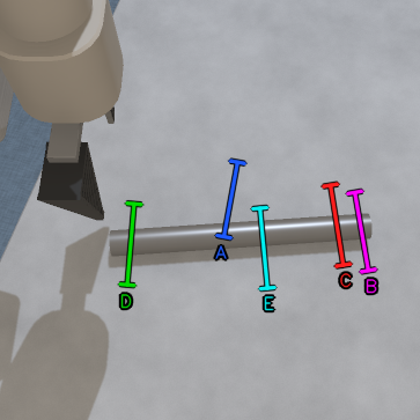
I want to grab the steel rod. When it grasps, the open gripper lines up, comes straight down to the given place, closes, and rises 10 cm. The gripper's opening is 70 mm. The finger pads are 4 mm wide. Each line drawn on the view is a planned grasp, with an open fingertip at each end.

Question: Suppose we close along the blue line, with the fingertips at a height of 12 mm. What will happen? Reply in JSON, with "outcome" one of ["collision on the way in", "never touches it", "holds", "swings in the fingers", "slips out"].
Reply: {"outcome": "collision on the way in"}
